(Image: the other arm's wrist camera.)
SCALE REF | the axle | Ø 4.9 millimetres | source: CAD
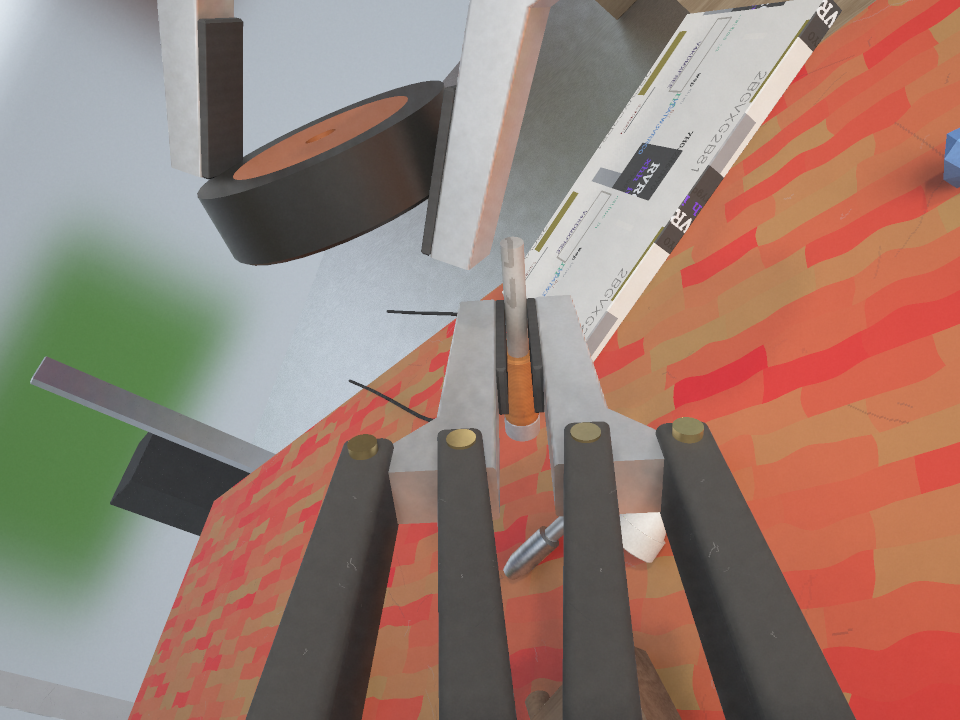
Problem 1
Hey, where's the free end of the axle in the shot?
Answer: [511, 242]
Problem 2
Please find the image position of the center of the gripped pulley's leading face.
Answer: [352, 201]
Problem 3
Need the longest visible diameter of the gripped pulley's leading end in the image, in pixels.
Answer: 257 px
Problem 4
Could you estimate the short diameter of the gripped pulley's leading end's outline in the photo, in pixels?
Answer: 62 px
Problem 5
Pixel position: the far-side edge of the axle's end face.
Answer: [510, 236]
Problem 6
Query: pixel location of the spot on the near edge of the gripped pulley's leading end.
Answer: [337, 247]
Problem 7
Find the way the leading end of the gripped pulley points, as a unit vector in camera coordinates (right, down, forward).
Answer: [0.36, 0.80, 0.48]
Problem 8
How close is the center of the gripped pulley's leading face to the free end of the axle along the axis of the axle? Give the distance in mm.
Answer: 9.6 mm
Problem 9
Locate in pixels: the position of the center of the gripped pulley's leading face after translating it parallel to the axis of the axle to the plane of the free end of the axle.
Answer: [361, 243]
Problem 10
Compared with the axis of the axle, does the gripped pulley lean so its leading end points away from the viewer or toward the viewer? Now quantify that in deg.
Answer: Toward, 10°
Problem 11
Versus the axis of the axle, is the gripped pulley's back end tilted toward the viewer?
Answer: No
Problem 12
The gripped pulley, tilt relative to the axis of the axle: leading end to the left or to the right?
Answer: Right
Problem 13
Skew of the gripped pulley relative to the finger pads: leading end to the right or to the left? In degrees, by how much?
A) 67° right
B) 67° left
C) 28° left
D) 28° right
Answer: D
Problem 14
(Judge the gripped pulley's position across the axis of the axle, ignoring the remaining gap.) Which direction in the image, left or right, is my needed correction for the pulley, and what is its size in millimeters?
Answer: Right, 30.9 mm
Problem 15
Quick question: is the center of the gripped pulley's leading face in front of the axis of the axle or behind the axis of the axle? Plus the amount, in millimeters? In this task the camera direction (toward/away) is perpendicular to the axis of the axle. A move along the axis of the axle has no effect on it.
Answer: Behind, 7.9 mm
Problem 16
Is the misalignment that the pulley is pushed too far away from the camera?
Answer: Yes
